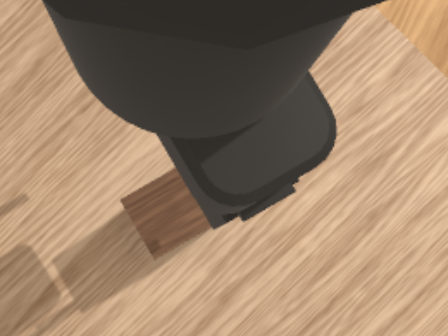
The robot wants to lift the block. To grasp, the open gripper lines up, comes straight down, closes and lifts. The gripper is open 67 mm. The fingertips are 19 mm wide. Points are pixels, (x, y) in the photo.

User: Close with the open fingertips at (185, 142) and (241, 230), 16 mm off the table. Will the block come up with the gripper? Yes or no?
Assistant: Yes
